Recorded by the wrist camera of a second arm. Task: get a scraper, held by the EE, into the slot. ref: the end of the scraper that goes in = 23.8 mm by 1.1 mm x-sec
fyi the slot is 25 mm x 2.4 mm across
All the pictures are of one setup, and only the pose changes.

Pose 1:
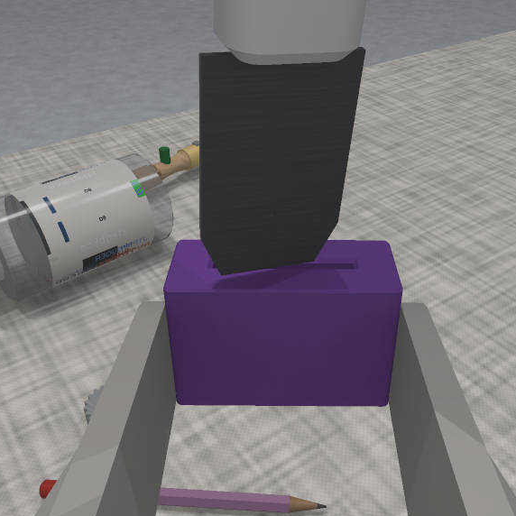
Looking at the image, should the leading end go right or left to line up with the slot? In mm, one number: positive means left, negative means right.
-3
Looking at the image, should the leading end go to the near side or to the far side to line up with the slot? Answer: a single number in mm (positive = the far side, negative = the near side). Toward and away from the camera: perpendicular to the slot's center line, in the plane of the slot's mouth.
3
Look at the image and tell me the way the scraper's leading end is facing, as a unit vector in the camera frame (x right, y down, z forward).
[-0.07, 0.80, 0.60]

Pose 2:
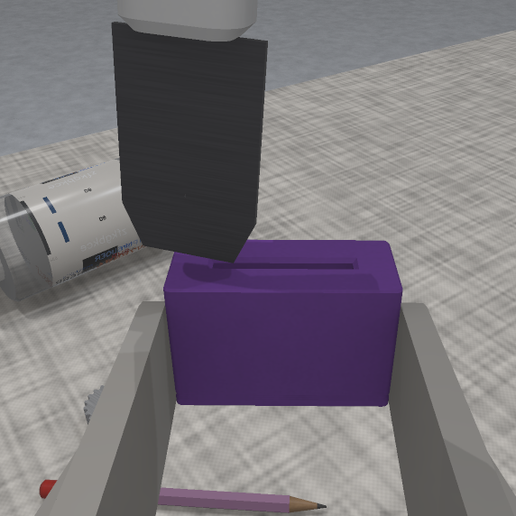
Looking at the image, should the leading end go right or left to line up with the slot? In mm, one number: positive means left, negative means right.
-17
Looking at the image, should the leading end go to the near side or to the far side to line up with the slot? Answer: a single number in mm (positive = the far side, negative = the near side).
-2
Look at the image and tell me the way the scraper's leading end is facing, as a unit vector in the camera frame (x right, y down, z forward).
[-0.07, 0.86, 0.50]
